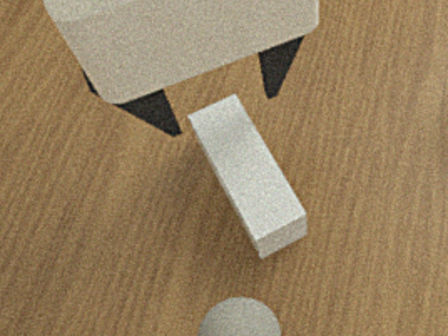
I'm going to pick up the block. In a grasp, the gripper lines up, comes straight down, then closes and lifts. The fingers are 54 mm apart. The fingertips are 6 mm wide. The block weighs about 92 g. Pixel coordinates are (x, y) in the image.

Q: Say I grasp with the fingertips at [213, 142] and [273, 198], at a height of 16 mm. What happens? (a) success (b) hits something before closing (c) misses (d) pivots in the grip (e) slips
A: b
